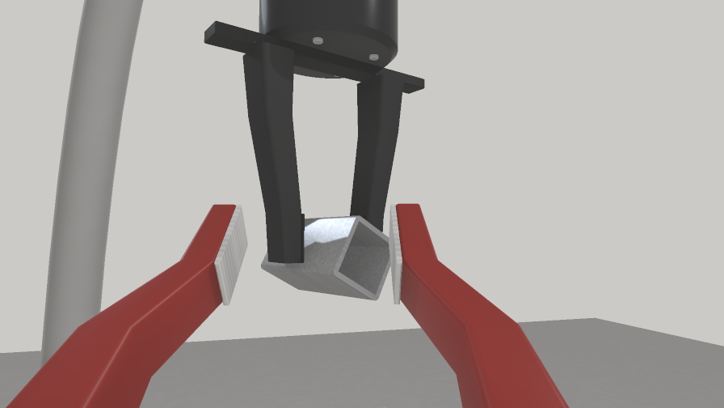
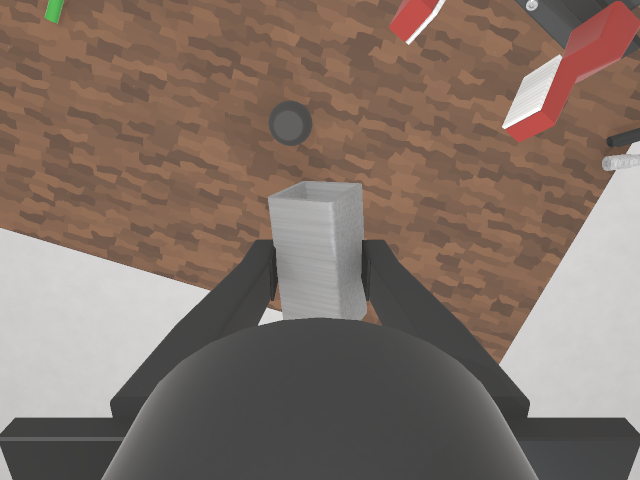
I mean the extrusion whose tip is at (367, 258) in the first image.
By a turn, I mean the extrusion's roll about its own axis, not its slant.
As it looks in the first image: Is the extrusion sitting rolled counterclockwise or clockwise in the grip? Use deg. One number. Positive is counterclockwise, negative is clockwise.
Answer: -28

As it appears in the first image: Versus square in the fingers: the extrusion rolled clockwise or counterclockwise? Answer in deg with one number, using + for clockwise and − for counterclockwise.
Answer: +28

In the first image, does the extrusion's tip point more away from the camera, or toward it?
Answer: toward

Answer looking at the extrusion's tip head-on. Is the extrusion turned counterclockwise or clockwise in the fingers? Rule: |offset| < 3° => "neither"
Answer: clockwise

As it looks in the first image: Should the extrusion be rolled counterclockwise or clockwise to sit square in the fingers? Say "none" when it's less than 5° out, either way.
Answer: counterclockwise
